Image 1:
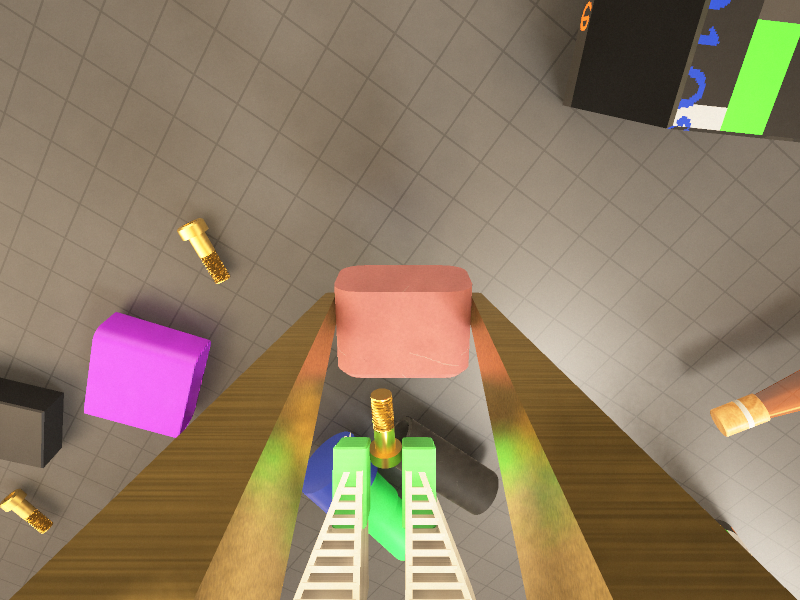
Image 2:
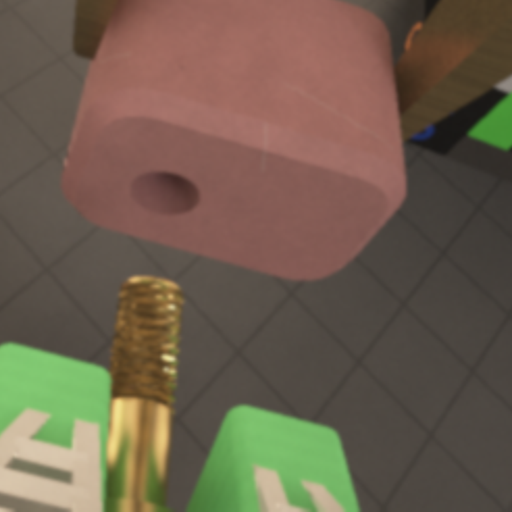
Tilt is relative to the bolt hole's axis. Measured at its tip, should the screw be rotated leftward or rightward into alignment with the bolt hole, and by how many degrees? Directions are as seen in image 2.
Rightward, 2°
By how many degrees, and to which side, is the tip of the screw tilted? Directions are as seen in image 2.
2° to the left
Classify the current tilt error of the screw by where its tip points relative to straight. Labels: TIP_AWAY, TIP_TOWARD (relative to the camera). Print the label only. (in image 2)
TIP_TOWARD
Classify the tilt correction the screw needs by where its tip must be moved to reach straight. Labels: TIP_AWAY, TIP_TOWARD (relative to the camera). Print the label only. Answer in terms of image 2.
TIP_AWAY
